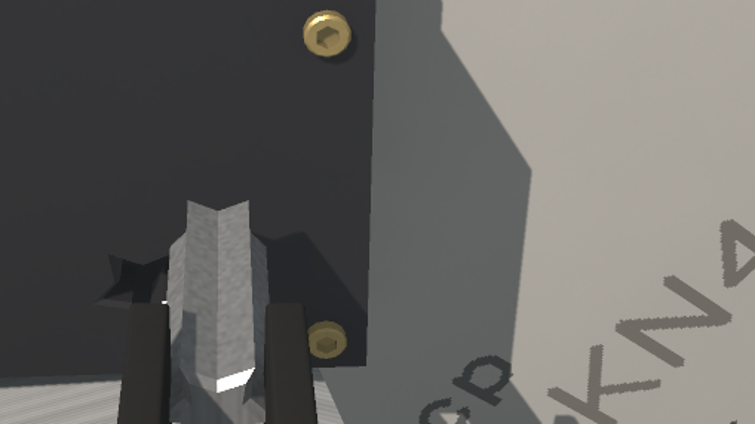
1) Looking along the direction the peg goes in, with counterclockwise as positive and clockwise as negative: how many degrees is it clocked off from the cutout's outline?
-2.5°
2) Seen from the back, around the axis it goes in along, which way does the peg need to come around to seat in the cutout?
Counterclockwise
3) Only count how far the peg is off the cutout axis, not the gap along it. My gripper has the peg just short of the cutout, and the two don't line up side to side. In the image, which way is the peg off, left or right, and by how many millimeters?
Right, 8.4 mm
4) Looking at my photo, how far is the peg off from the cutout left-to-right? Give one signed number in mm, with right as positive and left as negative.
+8.4 mm
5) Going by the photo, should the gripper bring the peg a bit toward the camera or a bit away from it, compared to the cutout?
A bit away from the camera, 16.6 mm.
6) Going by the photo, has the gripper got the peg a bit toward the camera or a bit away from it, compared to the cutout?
A bit toward the camera, 16.6 mm.
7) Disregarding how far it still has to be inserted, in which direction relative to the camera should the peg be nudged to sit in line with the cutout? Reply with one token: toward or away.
away
